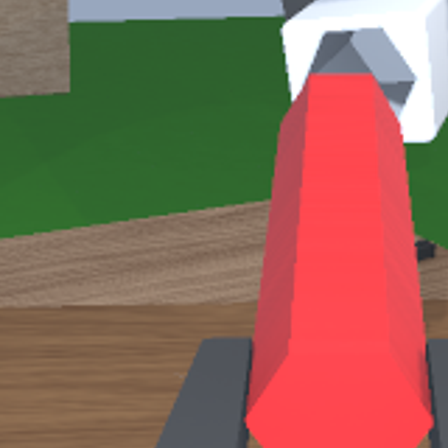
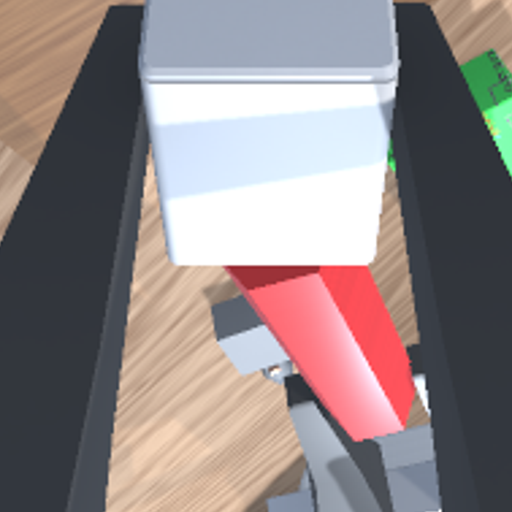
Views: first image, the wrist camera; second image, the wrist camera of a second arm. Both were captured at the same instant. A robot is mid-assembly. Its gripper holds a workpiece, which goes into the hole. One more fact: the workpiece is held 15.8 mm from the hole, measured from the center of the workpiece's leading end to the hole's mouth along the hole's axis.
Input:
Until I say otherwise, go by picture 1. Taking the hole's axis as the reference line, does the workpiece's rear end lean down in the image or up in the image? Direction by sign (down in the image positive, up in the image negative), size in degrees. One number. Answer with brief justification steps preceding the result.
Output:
Tip at [340, 124]
50 mm back along its center line: [340, 255]
If it were straight, that would be at [254, 226]
The difference has a component of 25.2 px down in the image
At about 6.26 px/mm, that's 25.2 / 6.26 = 4.0 mm
Its rear end leans asin(4.0 / 50) = 5° that way, so its tip points up in the image
Answer: 5

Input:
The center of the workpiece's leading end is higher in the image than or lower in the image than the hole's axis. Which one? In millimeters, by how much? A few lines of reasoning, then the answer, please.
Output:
Tip at [340, 124], hole at [358, 83]
Gap along the axis ≈ 15.8 mm
Pushed straight in, it lands at [361, 101]
Its miss has a component of 17.7 px down in the image
Scale that way ≈ 5.03 px/mm
Offset = 17.7 / 5.03 = 3.5 mm
Answer: 3.5 mm lower

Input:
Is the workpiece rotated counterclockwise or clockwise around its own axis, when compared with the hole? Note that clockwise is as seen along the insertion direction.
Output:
Clockwise

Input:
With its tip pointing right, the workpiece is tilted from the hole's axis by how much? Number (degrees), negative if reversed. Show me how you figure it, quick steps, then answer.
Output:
Tip at [340, 124]
50 mm back along its center line: [340, 255]
If it were straight, that would be at [254, 226]
The difference has a component of 81.7 px right
At about 6.54 px/mm, that's 81.7 / 6.54 = 12.5 mm
Its rear end leans asin(12.5 / 50) = 14° that way, so its tip points left
Answer: -14
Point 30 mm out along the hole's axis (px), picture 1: [316, 129]
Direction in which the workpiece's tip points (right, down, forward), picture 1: [0.00, -0.56, 0.83]
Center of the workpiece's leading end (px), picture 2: [272, 225]
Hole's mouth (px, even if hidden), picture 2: [271, 188]
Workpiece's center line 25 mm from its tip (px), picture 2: [307, 283]
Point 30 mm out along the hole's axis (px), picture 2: [272, 289]
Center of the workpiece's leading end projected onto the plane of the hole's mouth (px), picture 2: [272, 167]

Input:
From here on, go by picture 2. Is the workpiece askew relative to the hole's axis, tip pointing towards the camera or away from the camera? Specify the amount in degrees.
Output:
6° towards
